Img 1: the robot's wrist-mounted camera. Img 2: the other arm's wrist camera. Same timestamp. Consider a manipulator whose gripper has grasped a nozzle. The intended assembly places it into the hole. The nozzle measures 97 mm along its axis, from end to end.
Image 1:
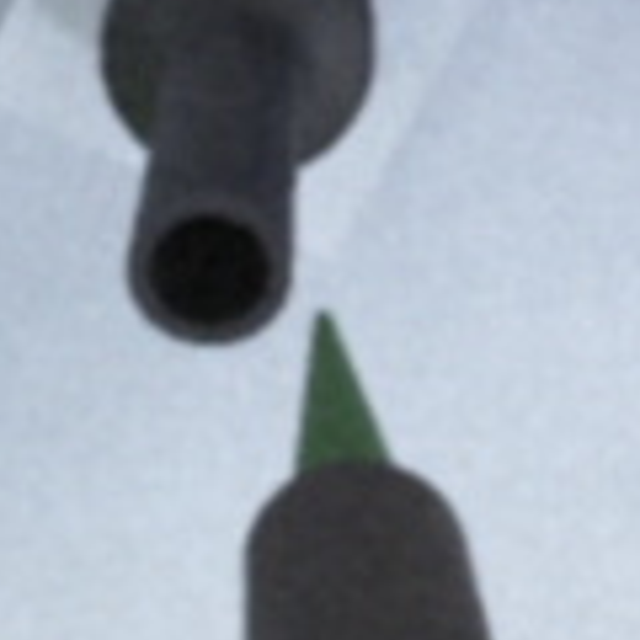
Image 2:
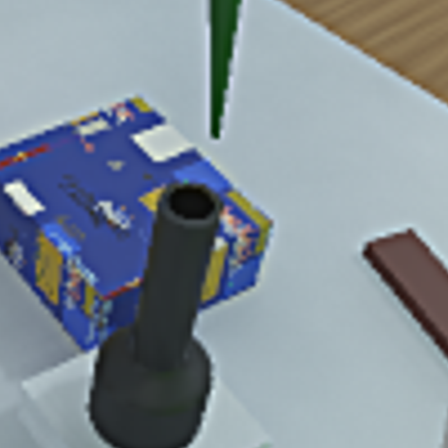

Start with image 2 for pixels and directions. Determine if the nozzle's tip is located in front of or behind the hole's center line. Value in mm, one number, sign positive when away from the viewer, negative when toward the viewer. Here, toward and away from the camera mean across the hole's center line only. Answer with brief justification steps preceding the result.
Image 2: tip at (215, 136), hole at (190, 203)
Image 1: tip at (323, 320), hole at (209, 270)
Let g be the gap along the axis, d the offset away from image 2's camera, and s the offset to the right in image 2
s ≈ 2.1 mm
In image 2 it looks 15.6 mm out along the axis: 0.73 g + 0.68 d = 15.6
In image 1 it looks 9.9 mm across the axis (right is positive): 0.91 d + 0.41 s = 9.9
Solving: g = 12.1 mm, d = 9.9 mm
Final answer: +9.9

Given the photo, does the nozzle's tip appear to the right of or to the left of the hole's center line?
Right

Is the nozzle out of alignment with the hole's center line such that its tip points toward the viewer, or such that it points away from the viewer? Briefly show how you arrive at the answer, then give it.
If it were straight, the nozzle would be seen about 50° from end-on
It's seen about 55° from end-on
Its rear end leans 55 - 50 = 5° away from the viewer, so its tip points toward the viewer
Final answer: Toward
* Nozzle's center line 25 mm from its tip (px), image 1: (336, 419)
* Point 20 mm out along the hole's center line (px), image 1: (197, 371)
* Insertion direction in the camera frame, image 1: [-0.06, -0.47, 0.88]
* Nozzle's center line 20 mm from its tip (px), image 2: (221, 58)
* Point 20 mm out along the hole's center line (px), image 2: (205, 136)
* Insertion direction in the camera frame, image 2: [-0.06, 0.67, 0.74]
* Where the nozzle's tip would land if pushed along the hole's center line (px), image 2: (206, 176)
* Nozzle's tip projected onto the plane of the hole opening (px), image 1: (323, 262)

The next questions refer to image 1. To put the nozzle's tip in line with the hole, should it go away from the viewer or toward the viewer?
Away
